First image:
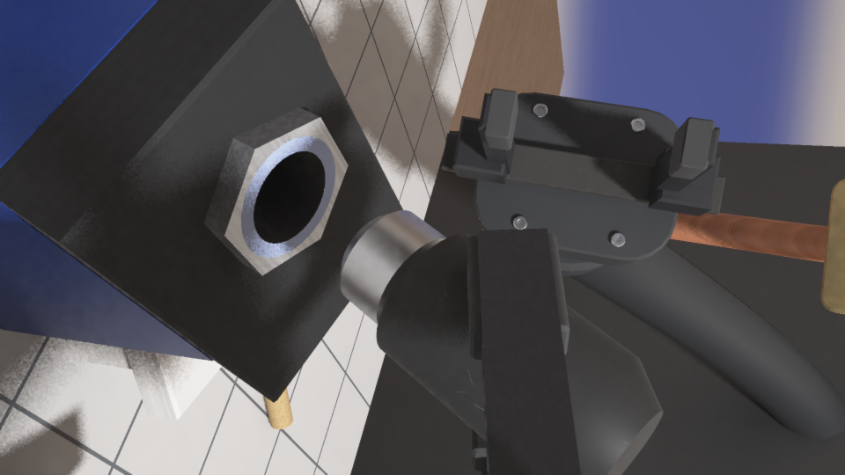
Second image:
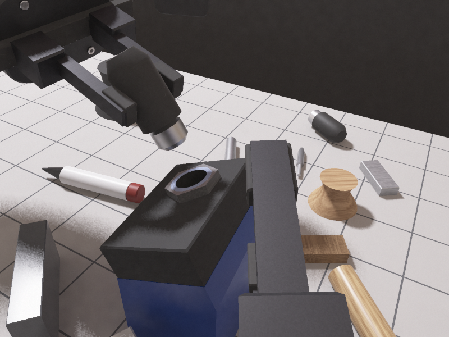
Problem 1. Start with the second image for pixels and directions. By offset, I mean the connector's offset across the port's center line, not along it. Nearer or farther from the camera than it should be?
farther
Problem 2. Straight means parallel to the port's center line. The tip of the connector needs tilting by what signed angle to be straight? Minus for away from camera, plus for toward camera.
-4°
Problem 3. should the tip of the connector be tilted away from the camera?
yes
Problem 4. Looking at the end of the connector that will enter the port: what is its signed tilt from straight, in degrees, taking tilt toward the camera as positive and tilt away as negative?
4°
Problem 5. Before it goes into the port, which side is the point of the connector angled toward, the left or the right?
It's angled toward the right.
